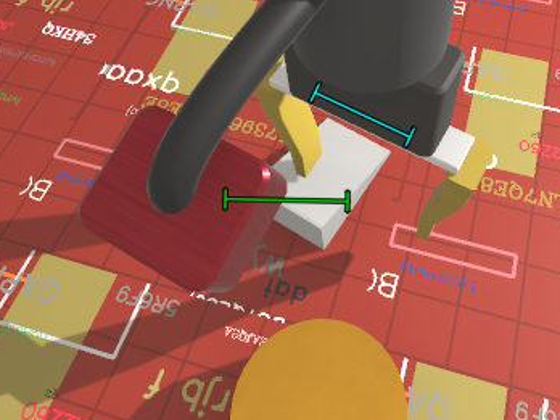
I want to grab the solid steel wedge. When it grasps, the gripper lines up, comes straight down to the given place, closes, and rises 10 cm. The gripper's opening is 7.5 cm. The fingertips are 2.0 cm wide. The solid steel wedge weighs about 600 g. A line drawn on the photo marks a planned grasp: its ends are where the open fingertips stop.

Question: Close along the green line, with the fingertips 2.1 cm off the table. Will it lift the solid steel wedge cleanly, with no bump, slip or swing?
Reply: No
